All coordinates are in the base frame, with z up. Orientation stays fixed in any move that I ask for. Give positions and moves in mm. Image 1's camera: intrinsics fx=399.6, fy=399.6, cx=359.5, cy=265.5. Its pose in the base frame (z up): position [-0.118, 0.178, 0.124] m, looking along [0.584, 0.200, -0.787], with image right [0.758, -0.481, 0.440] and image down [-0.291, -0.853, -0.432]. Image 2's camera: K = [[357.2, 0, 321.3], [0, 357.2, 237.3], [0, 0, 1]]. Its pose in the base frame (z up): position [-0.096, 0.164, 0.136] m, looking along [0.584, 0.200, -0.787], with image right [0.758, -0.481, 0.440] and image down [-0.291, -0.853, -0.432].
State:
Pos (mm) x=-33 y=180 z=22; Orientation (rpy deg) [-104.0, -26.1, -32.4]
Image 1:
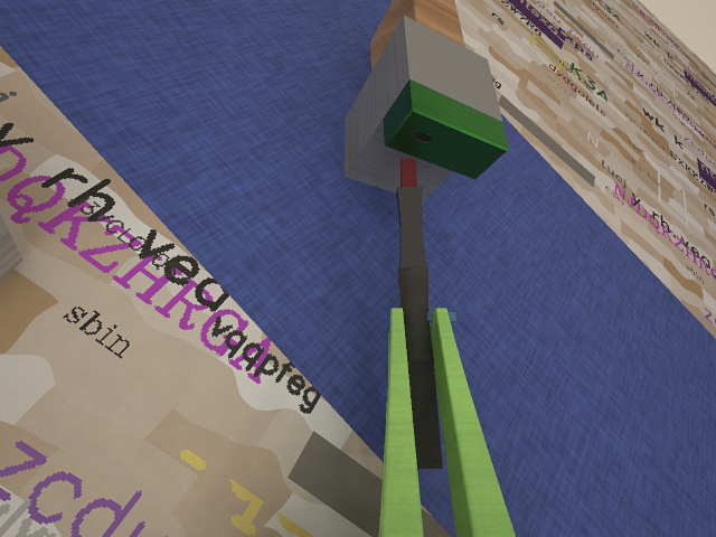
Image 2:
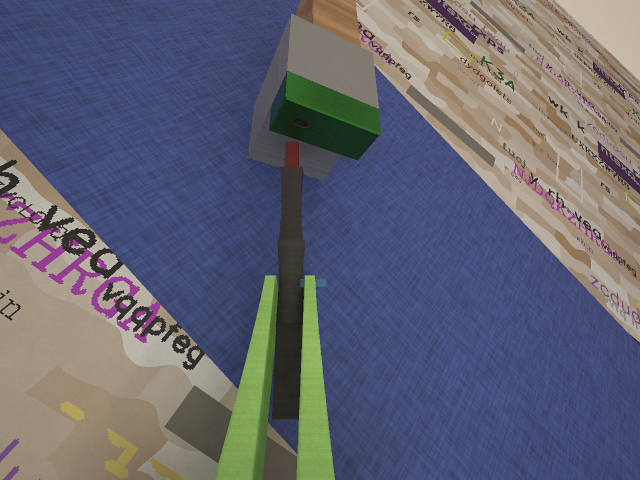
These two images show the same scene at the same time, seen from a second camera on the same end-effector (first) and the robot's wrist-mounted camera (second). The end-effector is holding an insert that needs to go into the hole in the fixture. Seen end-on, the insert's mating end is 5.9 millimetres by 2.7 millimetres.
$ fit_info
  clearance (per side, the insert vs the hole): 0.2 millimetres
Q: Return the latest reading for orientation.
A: [-104.0, -26.1, -32.4]

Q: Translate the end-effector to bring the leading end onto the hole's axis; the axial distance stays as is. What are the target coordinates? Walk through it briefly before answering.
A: Now at x=-33 y=180 z=22
Move by x=-1 y=0 z=11
x: -33 - 1 = -34
y: 180 + 0 = 180
z: 22 + 11 = 33
Final answer: x=-34 y=180 z=33

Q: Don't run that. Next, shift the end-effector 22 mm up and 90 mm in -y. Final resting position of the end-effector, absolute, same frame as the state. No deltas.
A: x=-33 y=90 z=44
